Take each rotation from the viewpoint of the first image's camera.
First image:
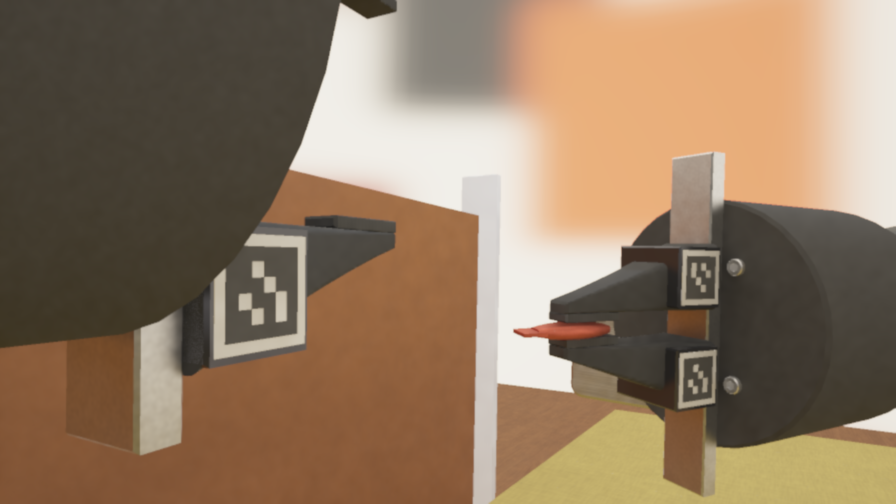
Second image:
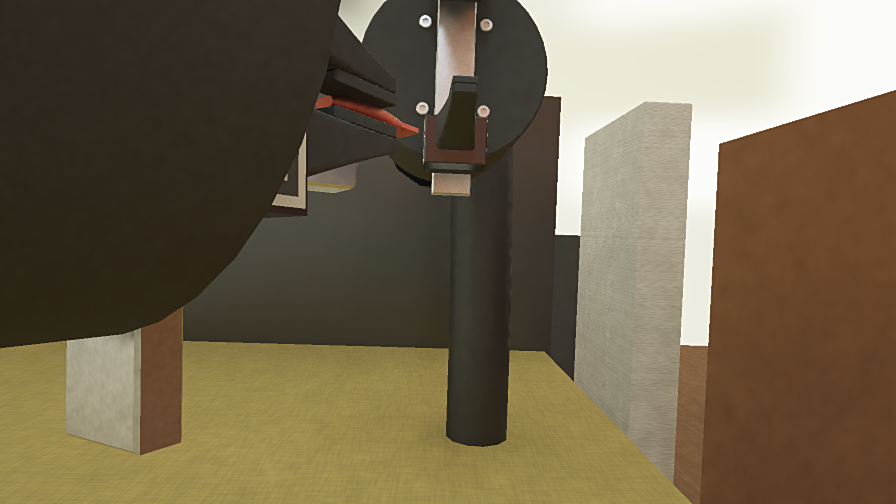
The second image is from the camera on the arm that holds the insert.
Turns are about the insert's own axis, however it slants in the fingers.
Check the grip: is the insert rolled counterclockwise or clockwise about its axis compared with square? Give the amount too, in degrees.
clockwise, 7.0°
